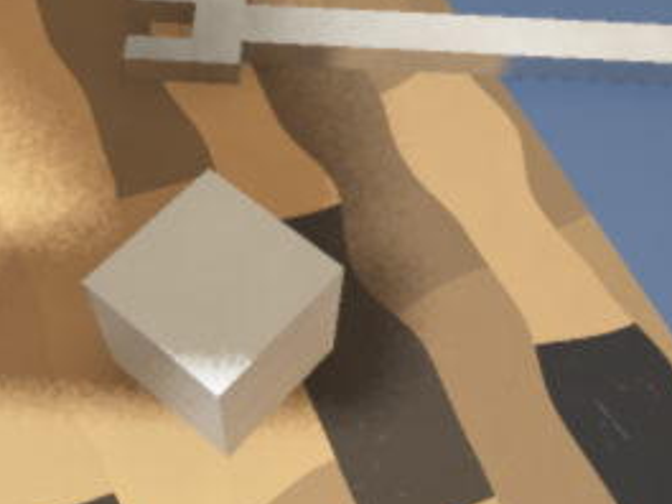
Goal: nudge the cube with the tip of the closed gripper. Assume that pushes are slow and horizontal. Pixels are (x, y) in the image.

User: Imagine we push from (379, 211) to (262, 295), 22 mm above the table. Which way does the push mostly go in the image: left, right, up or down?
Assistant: left

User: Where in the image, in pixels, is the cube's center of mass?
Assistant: (219, 318)

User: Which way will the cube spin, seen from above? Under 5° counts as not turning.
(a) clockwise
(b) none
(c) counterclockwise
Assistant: b
